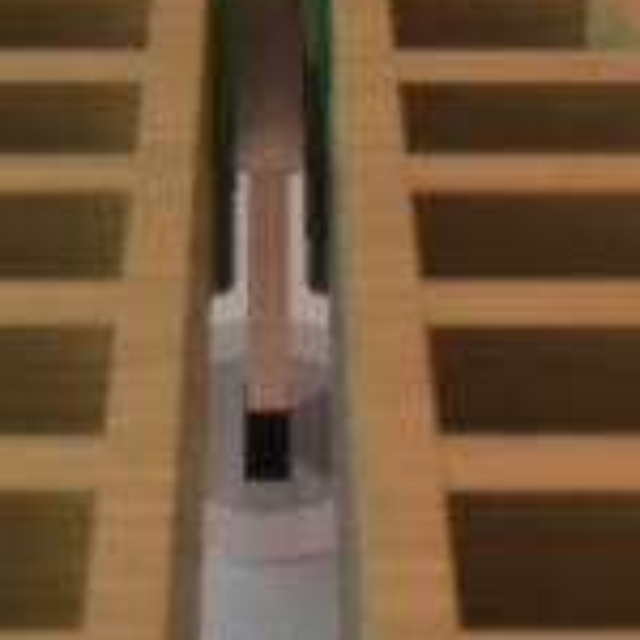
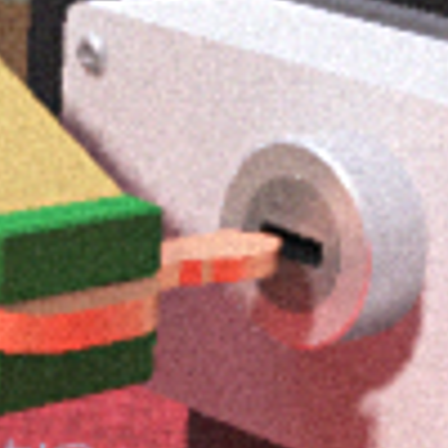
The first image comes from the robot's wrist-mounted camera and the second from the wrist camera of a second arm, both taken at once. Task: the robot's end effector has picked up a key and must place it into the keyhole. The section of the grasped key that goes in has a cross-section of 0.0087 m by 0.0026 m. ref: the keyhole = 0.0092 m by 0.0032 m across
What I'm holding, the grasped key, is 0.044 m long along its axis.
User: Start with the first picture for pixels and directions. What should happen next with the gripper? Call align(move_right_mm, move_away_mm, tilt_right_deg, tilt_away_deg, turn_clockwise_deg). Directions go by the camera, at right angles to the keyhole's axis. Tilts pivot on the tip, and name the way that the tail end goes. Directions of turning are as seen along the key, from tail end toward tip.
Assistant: align(0.0, 0.1, 0, 0, 0)

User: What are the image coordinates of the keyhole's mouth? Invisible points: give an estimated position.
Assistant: (267,430)

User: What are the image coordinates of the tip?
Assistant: (267,395)

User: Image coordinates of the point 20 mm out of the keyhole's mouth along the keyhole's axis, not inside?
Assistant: (267,178)

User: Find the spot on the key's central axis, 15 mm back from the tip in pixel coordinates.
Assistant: (268,207)

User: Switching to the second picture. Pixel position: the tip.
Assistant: (271,248)

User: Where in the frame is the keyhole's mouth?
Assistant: (291,245)

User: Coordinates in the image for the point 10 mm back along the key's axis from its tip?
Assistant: (203,261)

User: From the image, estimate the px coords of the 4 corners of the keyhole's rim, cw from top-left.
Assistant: (261,220), (323,241), (321,270), (259,248)

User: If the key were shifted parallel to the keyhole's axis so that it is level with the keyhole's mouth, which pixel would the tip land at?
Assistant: (290,245)

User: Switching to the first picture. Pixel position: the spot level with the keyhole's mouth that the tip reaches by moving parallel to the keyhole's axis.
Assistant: (267,431)
